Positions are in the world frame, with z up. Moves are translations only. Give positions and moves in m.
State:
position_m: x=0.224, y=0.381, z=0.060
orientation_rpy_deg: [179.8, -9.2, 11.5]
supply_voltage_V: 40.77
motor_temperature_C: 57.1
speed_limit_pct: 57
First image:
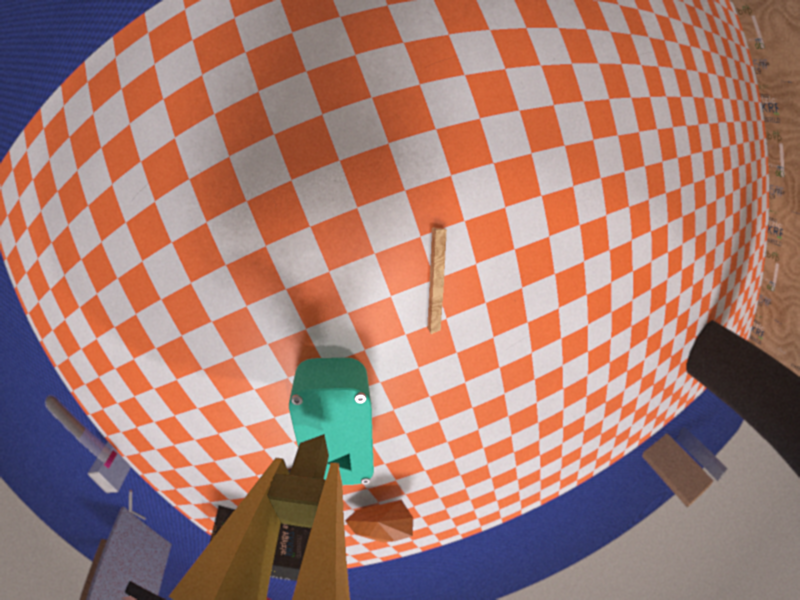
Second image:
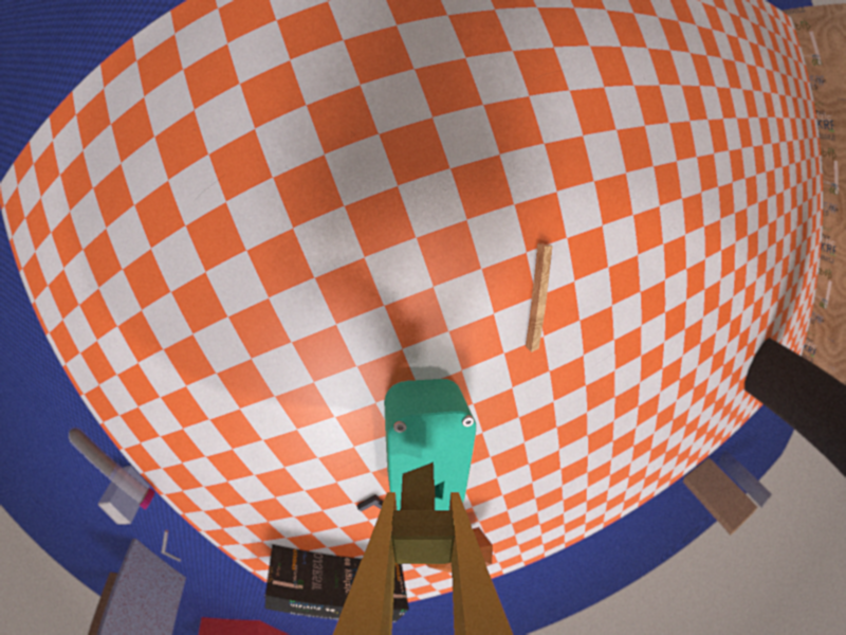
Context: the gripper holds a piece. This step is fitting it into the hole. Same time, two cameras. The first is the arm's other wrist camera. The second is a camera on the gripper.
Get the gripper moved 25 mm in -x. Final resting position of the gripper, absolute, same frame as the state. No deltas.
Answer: x=0.199, y=0.381, z=0.060
